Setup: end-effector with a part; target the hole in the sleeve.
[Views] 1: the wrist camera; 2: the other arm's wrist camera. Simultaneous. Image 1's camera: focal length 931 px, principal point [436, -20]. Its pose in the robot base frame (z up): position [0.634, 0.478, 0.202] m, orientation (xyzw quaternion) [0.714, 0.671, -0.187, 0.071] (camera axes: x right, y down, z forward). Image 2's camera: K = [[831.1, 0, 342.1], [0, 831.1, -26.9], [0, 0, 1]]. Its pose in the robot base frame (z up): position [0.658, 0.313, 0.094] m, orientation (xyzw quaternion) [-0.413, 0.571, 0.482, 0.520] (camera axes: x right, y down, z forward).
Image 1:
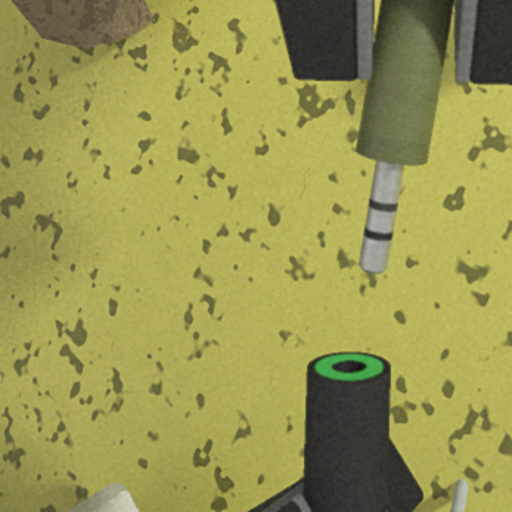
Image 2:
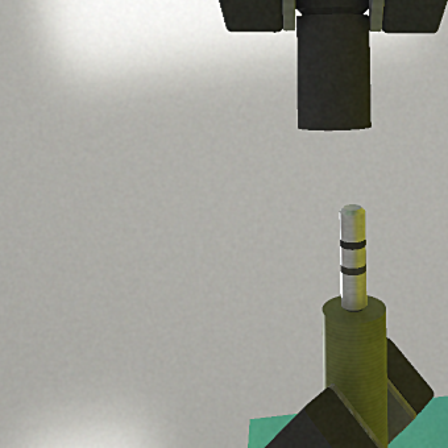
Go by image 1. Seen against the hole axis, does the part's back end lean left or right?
Right

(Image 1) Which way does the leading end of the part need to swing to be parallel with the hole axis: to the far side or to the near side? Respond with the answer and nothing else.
Near side

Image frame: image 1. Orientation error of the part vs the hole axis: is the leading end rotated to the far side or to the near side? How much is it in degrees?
4 deg to the far side

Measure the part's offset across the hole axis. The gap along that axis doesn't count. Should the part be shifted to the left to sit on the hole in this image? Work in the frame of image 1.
Yes

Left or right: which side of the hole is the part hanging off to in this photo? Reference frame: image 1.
right

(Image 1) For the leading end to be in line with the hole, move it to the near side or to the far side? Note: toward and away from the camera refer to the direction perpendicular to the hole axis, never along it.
Near side

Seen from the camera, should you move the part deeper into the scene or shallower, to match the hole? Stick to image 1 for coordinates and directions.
Shallower
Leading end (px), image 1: [372, 270]
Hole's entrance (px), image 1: [349, 366]
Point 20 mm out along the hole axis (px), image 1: [354, 195]
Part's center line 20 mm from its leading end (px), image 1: [399, 106]
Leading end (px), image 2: [352, 207]
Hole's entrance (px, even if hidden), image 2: [334, 127]
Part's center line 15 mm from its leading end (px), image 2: [354, 315]
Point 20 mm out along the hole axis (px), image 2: [336, 280]
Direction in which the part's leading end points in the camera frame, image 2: [-0.02, -1.00, -0.06]
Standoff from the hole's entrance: 10.8 mm
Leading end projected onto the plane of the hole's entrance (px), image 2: [351, 126]
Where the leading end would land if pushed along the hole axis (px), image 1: [369, 362]
